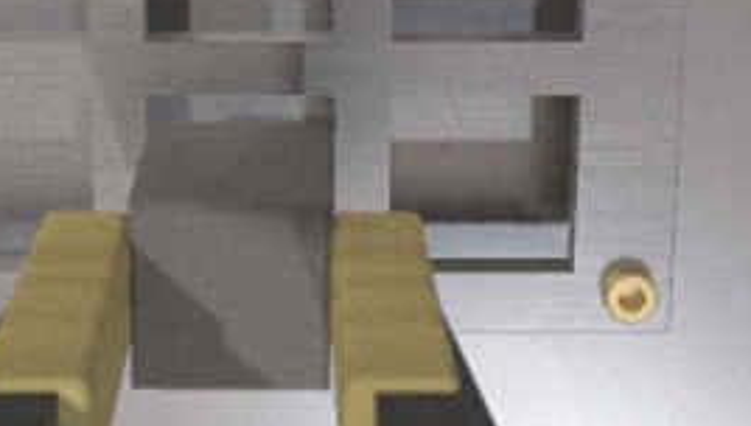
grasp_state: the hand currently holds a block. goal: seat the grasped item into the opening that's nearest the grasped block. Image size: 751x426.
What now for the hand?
It's lined up and straight, so guide it straight in.
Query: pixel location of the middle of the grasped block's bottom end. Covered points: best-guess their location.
(239, 202)
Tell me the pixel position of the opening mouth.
(241, 184)
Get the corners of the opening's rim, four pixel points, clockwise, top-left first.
(145, 94), (335, 95), (334, 272), (149, 272)
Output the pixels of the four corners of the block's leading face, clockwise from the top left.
(157, 125), (319, 126), (319, 278), (160, 277)
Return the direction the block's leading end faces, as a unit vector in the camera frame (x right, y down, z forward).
[0.01, -0.17, 0.98]
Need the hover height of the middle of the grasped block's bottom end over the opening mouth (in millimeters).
7.8 mm
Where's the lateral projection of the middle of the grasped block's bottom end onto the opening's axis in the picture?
(239, 210)
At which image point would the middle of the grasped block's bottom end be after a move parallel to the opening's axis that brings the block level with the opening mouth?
(241, 177)
